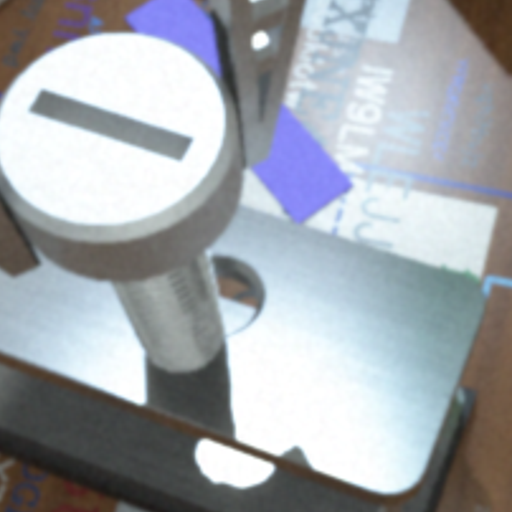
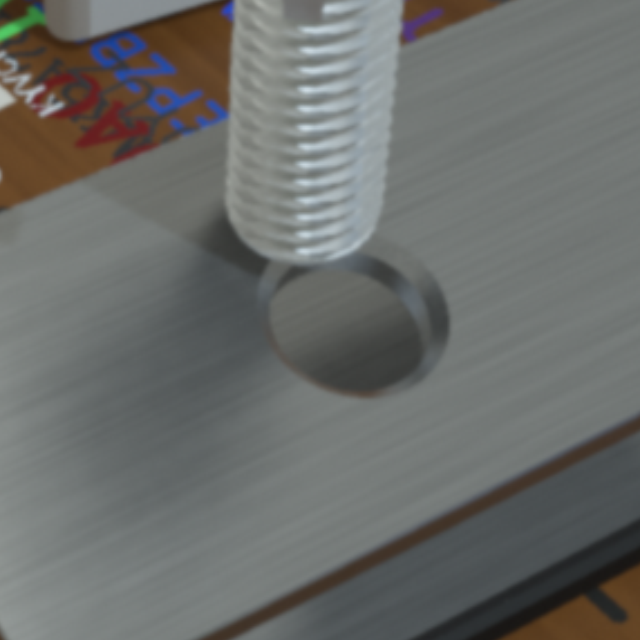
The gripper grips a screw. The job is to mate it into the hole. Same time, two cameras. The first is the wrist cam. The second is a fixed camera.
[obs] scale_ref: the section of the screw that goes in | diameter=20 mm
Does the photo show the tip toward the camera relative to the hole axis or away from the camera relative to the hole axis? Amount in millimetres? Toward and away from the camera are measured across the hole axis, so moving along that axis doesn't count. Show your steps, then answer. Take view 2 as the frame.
View 2: tip at [303, 209], hole at [353, 311]
View 1: tip at [182, 332], hole at [213, 296]
Let g be the gap along the axis, d the offset away from view 2's camera, and s the offset to the right in view 2
s ≈ -10.6 mm
In view 2 it looks 9.5 mm out along the axis: 0.56 g + 0.83 d + 0.03 s = 9.5
In view 1 it looks -8.1 mm across the axis (right is positive): -0.99 d - 0.11 s = -8.1
Solving: g = 3.7 mm, d = 9.4 mm
So: Away, 9.4 mm

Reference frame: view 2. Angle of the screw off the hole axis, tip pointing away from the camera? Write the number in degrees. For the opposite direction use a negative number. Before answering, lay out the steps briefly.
Tip at [303, 209]
30 mm back along its center line: [315, 41]
If it were straight, that would be at [355, 66]
The difference has a component of 12.5 px away from the camera
At about 6.71 px/mm, that's 12.5 / 6.71 = 1.9 mm
Its rear end leans asin(1.9 / 30) = 4° that way, so its tip points toward the camera
So: -4

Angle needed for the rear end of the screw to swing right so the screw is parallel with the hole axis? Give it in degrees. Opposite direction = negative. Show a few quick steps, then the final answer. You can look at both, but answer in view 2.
Tip at [303, 209]
30 mm back along its center line: [315, 41]
If it were straight, that would be at [355, 66]
The difference has a component of 46.7 px left
At about 8.58 px/mm, that's 46.7 / 8.58 = 5.4 mm
Its rear end leans asin(5.4 / 30) = 10° that way, so its tip points right
So: 10
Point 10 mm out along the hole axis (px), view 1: [209, 270]
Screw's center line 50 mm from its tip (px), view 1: [145, 225]
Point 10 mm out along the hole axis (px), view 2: [371, 269]
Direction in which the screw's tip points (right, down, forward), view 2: [-0.01, 0.60, 0.80]
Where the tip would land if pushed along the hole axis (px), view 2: [297, 225]
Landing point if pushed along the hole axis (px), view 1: [184, 341]

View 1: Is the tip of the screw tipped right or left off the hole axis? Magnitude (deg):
Right, 3°

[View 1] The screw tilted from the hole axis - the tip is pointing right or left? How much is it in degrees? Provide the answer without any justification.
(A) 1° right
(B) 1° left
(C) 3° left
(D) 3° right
D
